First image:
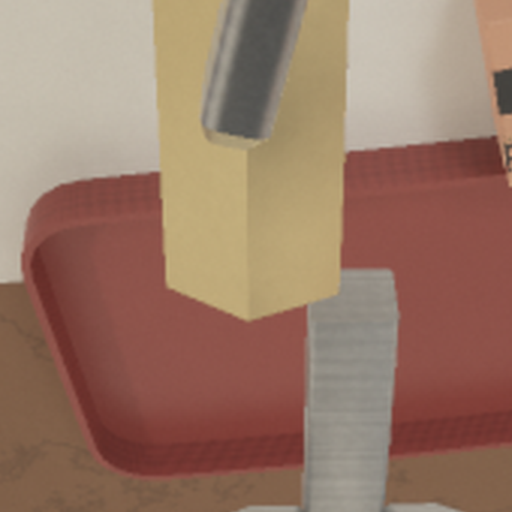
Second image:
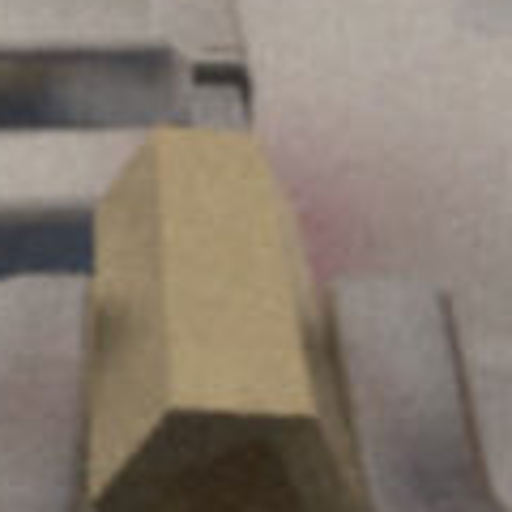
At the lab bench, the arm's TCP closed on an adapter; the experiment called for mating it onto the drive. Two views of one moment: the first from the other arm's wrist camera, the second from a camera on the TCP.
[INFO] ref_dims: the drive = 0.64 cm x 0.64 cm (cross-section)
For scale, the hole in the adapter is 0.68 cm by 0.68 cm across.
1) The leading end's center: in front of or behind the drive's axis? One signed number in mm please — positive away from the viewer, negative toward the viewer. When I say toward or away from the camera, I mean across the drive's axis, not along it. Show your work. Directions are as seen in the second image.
The second image: leading end at [197, 208], drive at [223, 274]
The first image: leading end at [256, 265], drive at [352, 295]
Let g be the gap along the axis, d the offset away from the second image's camera, and s the offset to the right in the second image
s ≈ -1.2 mm
In the second image it looks -4.6 mm out along the axis: 0.43 g + 0.9 d + 0.01 s = -4.6
In the first image it looks 1.8 mm out along the axis: 0.8 g + 0.13 d + 0.58 s = 1.8
Solving: g = 4.3 mm, d = -7.1 mm
Answer: -7.1

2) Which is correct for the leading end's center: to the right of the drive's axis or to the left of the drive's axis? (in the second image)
left

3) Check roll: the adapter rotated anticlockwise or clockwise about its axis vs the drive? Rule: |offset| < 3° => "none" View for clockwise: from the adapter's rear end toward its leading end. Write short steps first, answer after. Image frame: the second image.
Across its leading end, its midline runs from [118, 242] to [277, 173]
Matched to the drive, that would run from [110, 207] to [284, 208]
So it's rolled about 26° anticlockwise
Answer: anticlockwise
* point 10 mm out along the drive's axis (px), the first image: [357, 177]
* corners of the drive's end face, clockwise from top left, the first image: [307, 270], [392, 269], [399, 321], [310, 322]
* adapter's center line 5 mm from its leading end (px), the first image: [256, 204]
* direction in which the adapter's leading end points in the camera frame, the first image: [0.00, 0.87, 0.50]
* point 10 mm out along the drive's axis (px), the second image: [231, 340]
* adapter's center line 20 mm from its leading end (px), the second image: [211, 347]
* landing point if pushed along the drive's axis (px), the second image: [194, 184]
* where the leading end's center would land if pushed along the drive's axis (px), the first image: [256, 314]

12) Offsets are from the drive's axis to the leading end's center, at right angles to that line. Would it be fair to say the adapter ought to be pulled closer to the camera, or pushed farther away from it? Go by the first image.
pushed
